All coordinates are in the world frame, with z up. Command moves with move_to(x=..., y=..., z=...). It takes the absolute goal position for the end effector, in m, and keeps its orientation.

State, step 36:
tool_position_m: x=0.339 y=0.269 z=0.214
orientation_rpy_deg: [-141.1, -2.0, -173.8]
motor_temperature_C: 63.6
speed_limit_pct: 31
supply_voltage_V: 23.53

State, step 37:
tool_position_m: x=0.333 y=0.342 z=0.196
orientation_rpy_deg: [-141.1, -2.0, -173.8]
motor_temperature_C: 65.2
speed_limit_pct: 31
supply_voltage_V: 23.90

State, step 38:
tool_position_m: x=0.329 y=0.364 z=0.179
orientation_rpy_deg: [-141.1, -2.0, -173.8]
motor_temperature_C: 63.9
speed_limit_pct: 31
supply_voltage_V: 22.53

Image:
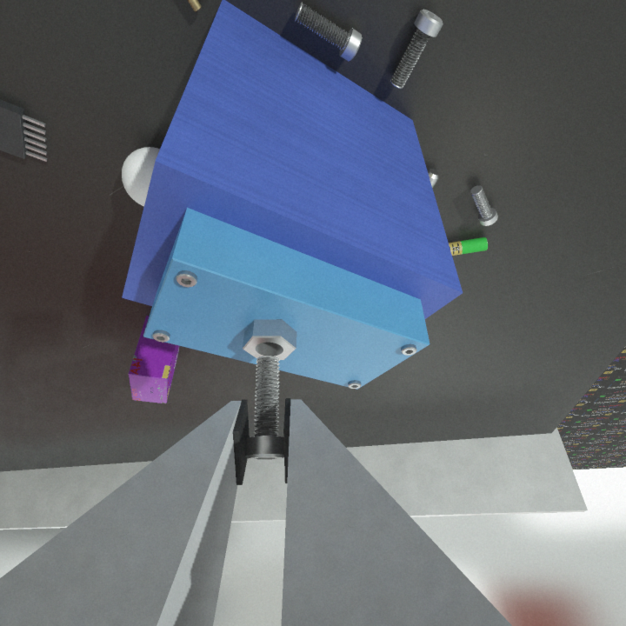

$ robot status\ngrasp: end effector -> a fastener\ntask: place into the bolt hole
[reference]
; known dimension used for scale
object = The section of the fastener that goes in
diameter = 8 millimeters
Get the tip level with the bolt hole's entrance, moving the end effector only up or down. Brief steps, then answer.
Now at x=0.329 y=0.364 z=0.179
Move by x=0.000 y=0.000 z=-0.002
x: 0.329 + 0.000 = 0.329
y: 0.364 + 0.000 = 0.364
z: 0.179 - 0.002 = 0.177
So: move_to(x=0.329, y=0.364, z=0.177)

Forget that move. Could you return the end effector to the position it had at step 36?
move_to(x=0.339, y=0.269, z=0.214)
